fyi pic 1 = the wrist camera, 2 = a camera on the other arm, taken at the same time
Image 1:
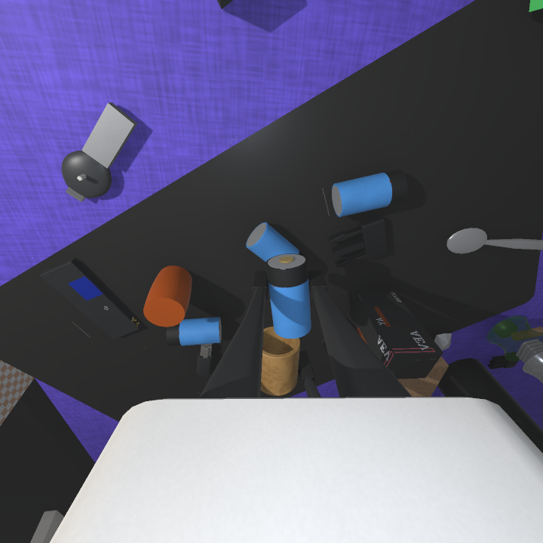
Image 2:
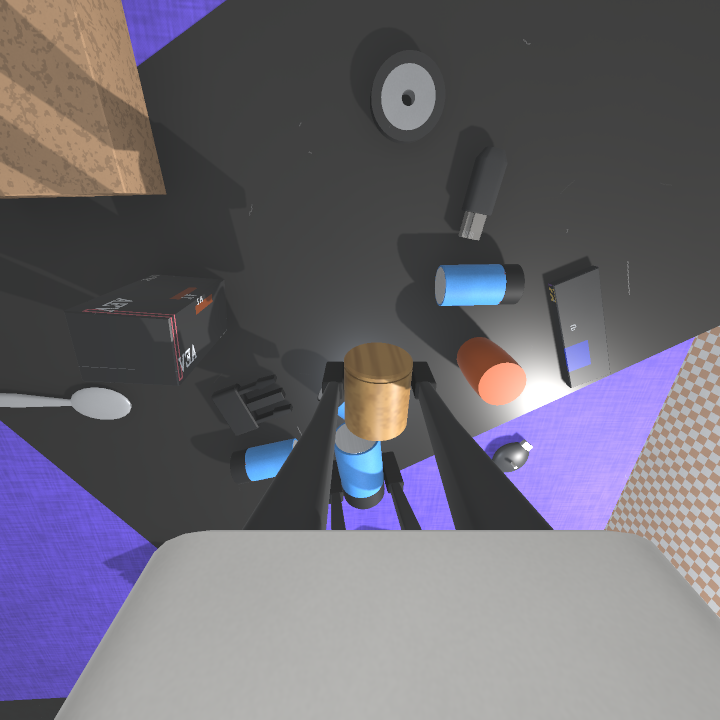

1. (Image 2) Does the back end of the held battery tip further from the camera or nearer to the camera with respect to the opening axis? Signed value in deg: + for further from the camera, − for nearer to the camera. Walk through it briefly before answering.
Tip at (355, 436)
50 mm back along its center line: (364, 490)
If it were straight, that would be at (355, 495)
The difference has a component of 5.1 px further from the camera
At about 1.36 px/mm, that's 5.1 / 1.36 = 3.7 mm
Its back end leans asin(3.7 / 50) = 4° that way, so its tip points nearer to the camera
Final answer: +4
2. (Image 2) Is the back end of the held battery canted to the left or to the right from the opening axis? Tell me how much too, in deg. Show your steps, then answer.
Tip at (355, 436)
50 mm back along its center line: (364, 490)
If it were straight, that would be at (355, 495)
The difference has a component of 8.5 px to the right
At about 1.6 px/mm, that's 8.5 / 1.6 = 5.3 mm
Its back end leans asin(5.3 / 50) = 6° that way, so its tip points to the left
Final answer: Right, 6°
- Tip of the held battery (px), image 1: (292, 327)
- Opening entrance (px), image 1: (277, 340)
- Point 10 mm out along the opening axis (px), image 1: (277, 329)
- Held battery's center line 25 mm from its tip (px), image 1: (289, 295)
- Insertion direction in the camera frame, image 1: [-0.01, 0.89, 0.45]
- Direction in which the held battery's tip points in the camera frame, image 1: [0.11, 0.91, 0.40]
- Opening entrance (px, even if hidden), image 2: (375, 419)
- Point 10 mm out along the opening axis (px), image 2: (375, 433)
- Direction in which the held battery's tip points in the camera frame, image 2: [-0.10, -0.81, -0.58]
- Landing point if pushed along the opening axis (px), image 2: (355, 420)
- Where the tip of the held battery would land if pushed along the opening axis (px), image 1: (291, 339)
